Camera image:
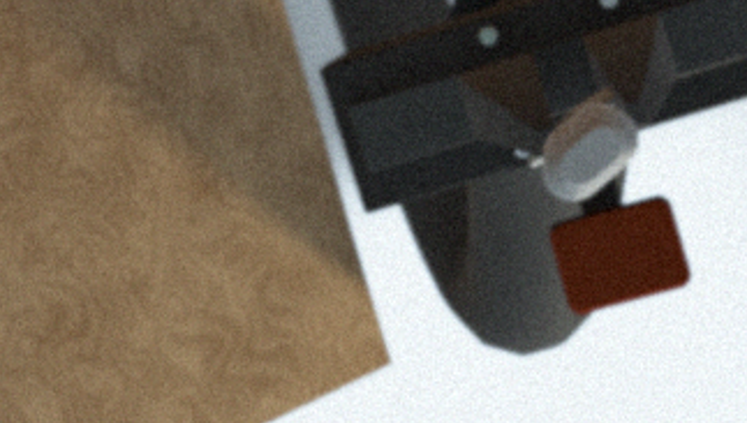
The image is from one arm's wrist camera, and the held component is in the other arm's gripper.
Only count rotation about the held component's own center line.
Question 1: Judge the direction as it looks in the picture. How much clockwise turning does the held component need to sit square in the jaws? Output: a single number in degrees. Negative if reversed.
23
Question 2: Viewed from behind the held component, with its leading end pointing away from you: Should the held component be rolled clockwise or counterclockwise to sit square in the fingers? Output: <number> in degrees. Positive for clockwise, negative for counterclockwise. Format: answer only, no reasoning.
-23
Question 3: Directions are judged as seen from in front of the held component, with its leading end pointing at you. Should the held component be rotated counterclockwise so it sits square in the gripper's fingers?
No
